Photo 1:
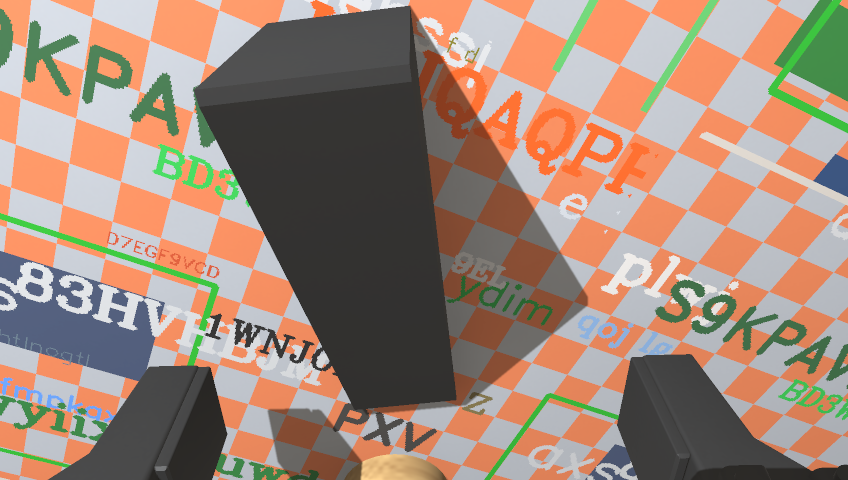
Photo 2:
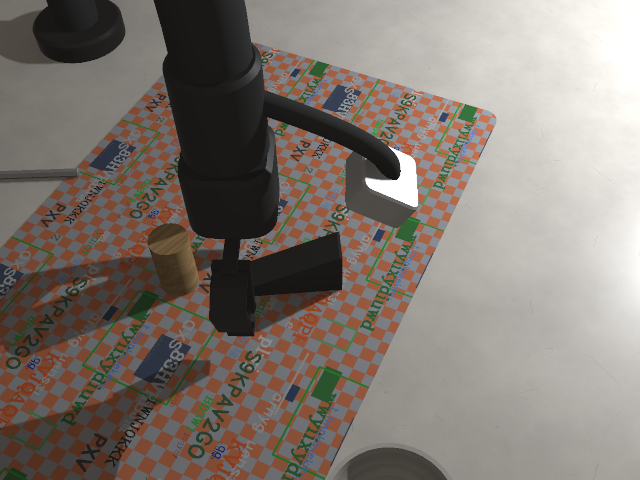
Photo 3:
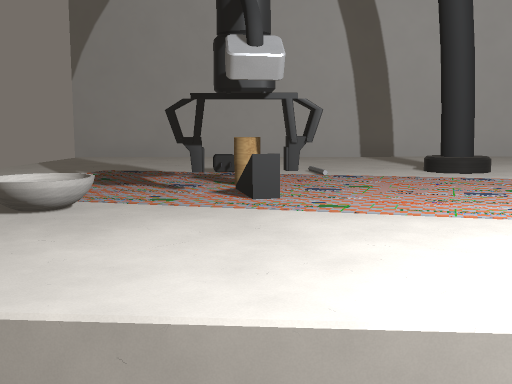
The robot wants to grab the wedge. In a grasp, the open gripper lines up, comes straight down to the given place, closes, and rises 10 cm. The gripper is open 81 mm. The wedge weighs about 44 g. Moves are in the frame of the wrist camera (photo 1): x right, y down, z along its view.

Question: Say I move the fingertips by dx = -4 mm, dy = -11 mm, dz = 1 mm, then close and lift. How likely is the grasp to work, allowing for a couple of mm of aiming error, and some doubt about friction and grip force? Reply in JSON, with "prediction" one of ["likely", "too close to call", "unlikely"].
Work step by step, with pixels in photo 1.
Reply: Open fingertips: (199, 343) and (599, 334)
Their height above the table: 13 mm
Way in: clear.
The fingers overlap it by 6 mm from their tips.
Width at the pads: 25 mm
Once gripped, the pads press on it about 15° from head-on.
Weight: about 44 g
Center of mass: (363, 215), 26 mm horizontally from the middle of where it's gripped
The pads can hold that.
Answer: {"prediction": "likely"}
